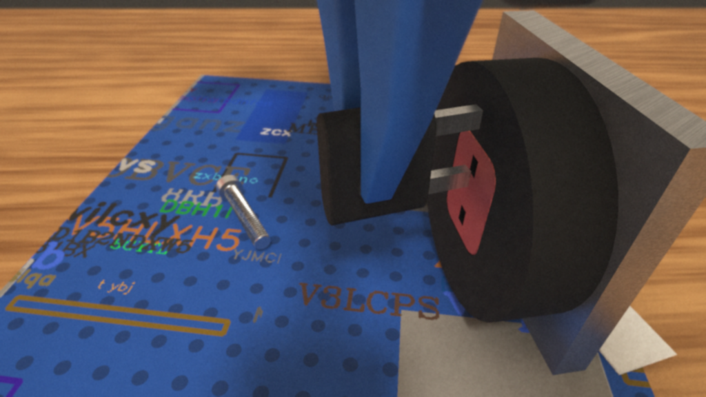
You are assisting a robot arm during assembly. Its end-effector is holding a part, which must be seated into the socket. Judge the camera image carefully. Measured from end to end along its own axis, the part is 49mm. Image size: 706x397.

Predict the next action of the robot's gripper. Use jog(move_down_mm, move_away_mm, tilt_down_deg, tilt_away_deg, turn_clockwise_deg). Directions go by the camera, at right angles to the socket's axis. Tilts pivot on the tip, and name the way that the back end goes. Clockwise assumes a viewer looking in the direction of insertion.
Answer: jog(14.7, 13.4, -5, 4, 1)
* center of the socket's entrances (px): (467, 192)
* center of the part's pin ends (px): (473, 147)
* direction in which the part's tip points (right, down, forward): [0.96, -0.18, 0.21]
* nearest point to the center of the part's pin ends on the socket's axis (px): (460, 192)
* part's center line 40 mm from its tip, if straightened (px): (349, 157)
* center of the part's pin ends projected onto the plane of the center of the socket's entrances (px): (480, 146)
